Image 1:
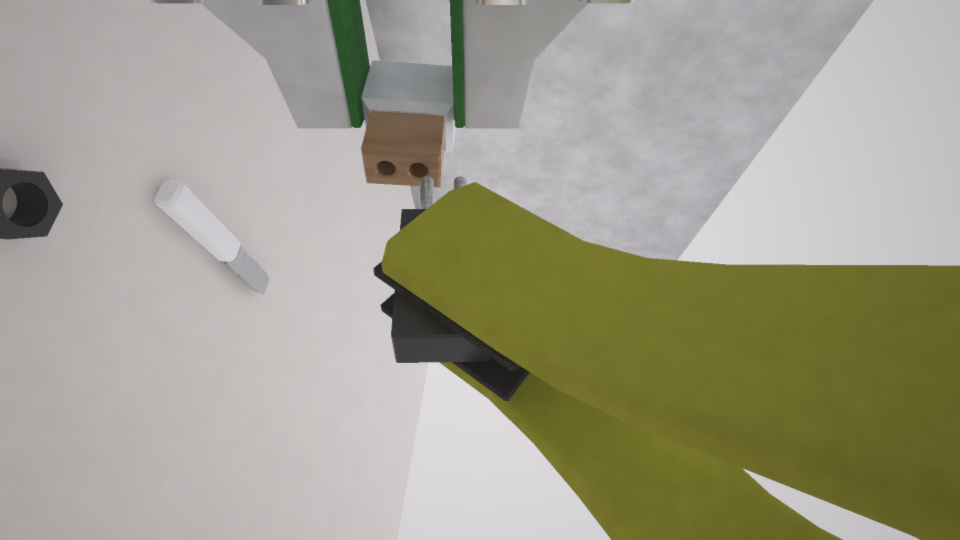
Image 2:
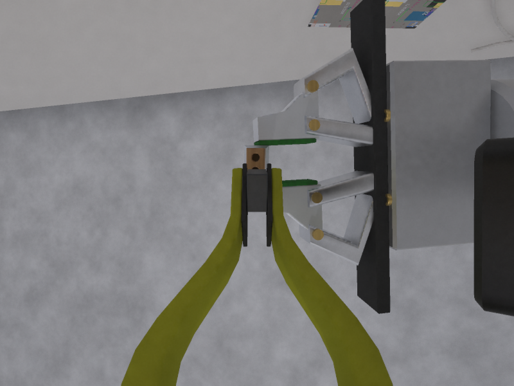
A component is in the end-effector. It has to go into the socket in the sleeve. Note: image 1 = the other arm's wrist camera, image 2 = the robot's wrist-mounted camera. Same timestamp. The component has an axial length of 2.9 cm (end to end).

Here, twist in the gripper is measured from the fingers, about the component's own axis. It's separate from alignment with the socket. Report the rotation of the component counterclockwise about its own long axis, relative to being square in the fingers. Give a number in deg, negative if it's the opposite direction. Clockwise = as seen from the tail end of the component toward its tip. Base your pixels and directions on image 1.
0

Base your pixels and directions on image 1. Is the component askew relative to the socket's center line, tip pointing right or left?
left

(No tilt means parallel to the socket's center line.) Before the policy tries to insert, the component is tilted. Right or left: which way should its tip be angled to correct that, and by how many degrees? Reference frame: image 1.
Right, 3 degrees

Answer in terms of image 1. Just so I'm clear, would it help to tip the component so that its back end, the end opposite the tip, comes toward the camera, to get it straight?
No

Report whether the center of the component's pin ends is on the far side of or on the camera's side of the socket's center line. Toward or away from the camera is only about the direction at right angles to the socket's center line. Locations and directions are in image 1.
camera's side

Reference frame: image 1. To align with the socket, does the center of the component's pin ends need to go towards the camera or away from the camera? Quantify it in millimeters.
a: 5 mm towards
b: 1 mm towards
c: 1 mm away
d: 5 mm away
c
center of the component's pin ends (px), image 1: x=443, y=181
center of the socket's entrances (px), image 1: x=402, y=170
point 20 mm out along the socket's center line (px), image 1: x=384, y=272
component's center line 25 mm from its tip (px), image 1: x=442, y=318
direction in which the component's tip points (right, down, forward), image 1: [-0.05, -0.77, 0.63]
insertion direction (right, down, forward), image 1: [0.01, -0.80, 0.61]
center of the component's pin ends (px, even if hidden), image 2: x=256, y=182
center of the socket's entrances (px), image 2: x=255, y=164
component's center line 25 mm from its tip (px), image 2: x=257, y=191
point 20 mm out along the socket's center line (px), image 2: x=253, y=164
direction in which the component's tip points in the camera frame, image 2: [-0.01, -0.14, 0.99]
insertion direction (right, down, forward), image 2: [0.03, -0.08, 1.00]
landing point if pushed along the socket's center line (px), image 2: x=256, y=182
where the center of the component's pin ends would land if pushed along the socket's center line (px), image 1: x=444, y=169
